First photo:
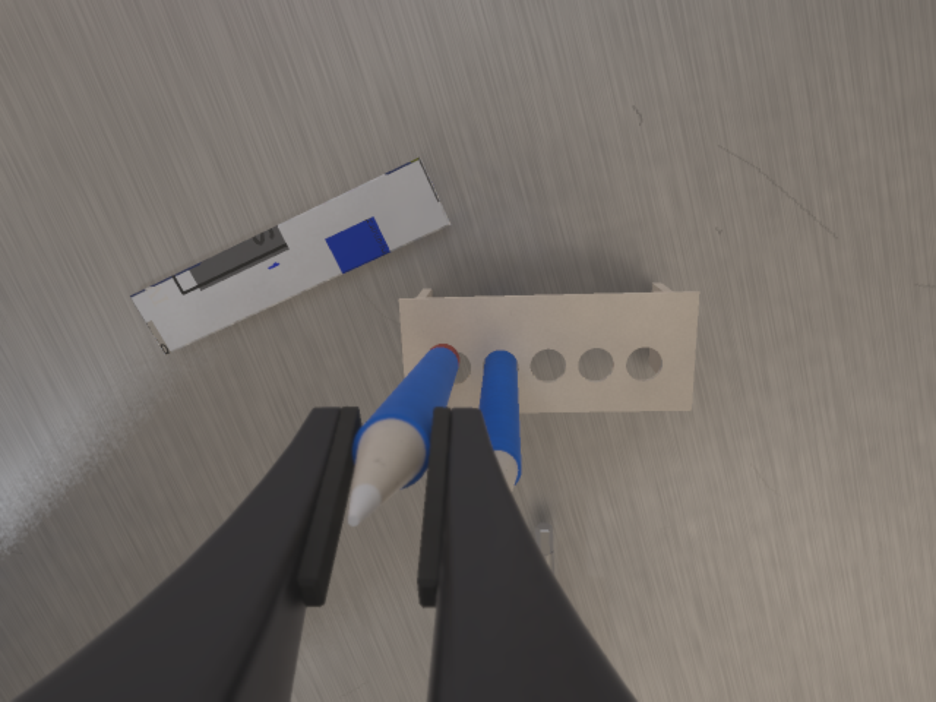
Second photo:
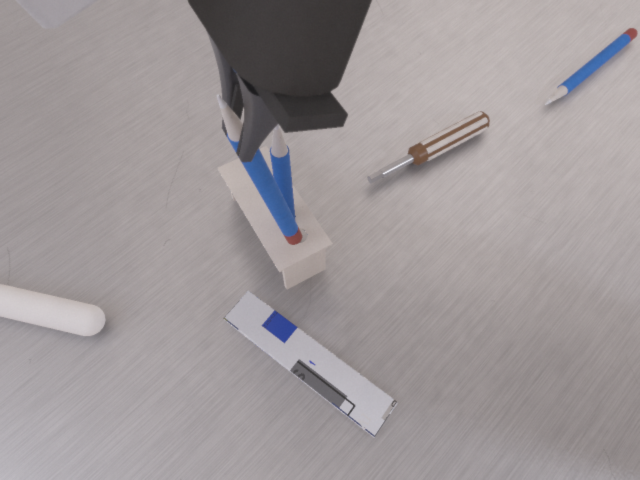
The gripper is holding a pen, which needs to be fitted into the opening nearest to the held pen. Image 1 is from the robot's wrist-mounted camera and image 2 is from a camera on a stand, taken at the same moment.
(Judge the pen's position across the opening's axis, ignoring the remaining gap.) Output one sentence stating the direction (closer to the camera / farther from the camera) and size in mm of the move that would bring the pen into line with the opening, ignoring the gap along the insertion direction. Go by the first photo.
Move it 3 mm farther from the camera.
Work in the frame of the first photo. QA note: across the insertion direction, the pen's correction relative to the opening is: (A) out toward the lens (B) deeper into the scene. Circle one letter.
B
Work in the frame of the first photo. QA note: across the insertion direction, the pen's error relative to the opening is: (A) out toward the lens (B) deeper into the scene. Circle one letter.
A
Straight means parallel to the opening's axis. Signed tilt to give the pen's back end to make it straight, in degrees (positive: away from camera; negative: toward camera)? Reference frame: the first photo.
+11°
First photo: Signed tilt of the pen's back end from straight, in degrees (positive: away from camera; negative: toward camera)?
-11°
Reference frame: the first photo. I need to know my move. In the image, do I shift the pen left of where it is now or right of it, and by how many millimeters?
Right of it, 4 mm
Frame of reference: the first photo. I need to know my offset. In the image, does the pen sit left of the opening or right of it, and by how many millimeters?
Left of it, 4 mm
